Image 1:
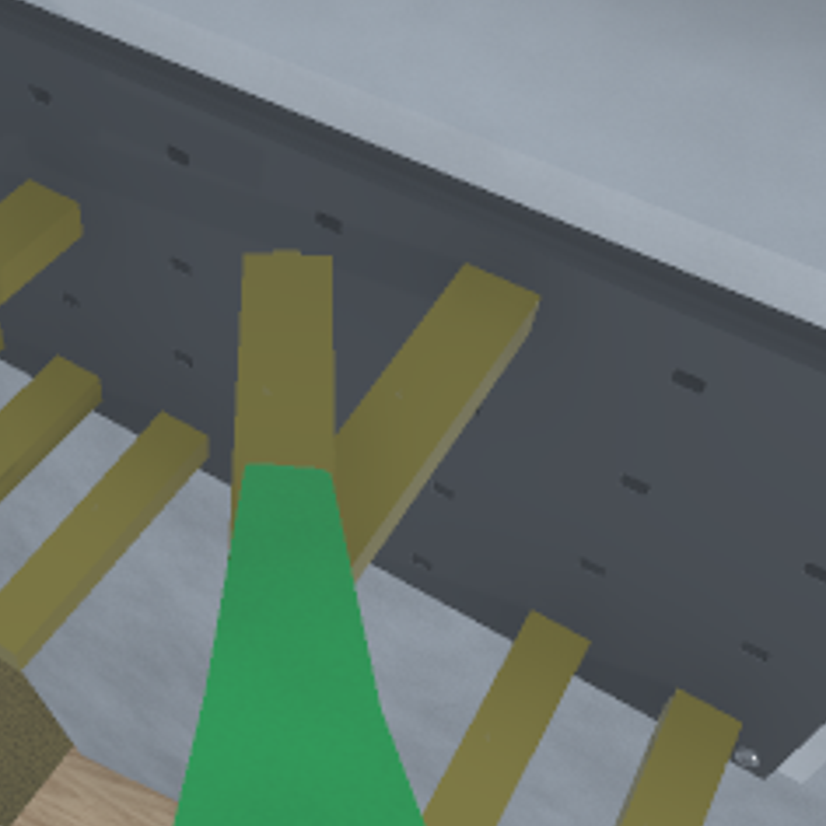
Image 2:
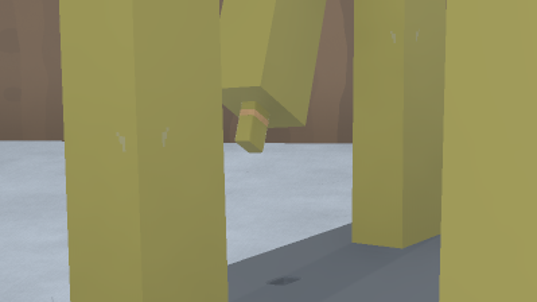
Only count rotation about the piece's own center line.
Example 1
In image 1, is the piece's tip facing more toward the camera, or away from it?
away
